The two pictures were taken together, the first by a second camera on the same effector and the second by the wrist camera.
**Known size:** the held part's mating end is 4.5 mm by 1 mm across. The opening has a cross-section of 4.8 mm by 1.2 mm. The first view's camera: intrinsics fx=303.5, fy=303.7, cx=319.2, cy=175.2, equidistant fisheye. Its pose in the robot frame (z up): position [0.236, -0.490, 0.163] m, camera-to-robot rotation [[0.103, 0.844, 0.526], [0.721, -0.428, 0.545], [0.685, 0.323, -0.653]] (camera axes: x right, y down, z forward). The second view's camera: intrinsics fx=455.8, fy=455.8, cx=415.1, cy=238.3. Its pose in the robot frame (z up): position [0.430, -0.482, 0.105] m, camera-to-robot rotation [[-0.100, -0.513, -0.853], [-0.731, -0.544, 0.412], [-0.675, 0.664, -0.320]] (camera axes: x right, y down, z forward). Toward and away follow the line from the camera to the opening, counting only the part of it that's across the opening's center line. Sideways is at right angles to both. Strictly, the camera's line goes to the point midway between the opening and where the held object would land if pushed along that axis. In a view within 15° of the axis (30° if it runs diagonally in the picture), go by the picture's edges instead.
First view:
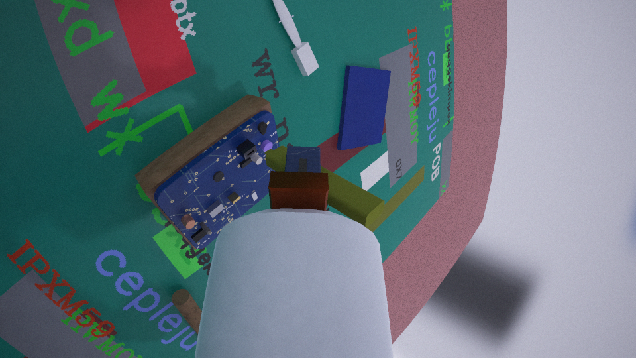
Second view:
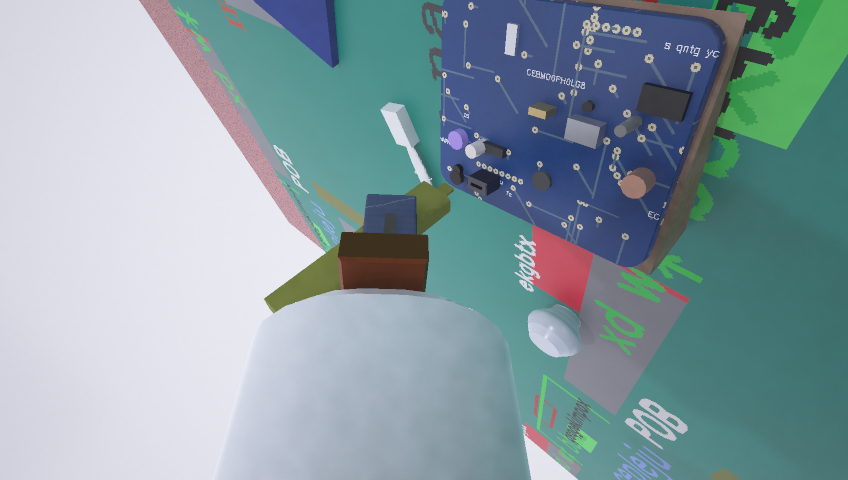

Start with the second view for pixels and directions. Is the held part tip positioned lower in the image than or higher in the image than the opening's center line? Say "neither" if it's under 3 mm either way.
Higher
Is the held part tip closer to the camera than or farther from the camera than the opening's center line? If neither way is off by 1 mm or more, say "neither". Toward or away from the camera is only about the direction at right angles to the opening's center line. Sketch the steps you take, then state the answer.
The second view: tip at (449, 186), opening at (476, 186)
The first view: tip at (267, 151), opening at (251, 152)
Let g be the gap along the axis, d the offset away from the second view's camera, and s the offset downward in the second view
s ≈ -4.4 mm
In the second view it looks 7.8 mm out along the axis: 0.73 g + 0.68 d + 0.01 s = 7.8
In the first view it looks 6.3 mm out along the axis: 0.8 g - 0.21 d - 0.57 s = 6.3
Solving: g = 6.1 mm, d = 5.0 mm
=> Farther
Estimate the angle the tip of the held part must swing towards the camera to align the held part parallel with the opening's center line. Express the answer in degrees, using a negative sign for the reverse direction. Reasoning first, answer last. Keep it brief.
If it were straight, the held part would be seen about 50° from end-on
It's seen about 58° from end-on
Its back end leans 58 - 50 = 8° farther from the camera, so its tip points closer to the camera
=> -8
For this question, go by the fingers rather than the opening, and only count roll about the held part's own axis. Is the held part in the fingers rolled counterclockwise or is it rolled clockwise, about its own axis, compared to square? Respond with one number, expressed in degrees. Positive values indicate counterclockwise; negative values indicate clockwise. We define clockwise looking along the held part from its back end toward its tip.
0
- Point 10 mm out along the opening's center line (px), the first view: (263, 162)
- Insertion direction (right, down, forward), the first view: [-0.73, -0.54, 0.41]
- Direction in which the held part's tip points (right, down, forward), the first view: [-0.72, -0.41, 0.56]
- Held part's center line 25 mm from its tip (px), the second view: (395, 227)
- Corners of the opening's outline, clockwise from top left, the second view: (471, 182), (482, 187), (481, 190), (470, 185)
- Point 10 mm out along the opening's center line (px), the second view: (456, 197)
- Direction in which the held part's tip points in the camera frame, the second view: [0.71, -0.57, 0.41]
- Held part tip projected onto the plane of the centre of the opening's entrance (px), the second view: (461, 179)
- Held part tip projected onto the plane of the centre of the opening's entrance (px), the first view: (260, 145)
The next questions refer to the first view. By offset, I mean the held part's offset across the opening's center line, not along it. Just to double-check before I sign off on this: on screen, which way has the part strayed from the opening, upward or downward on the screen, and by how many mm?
Upward, 6.2 mm
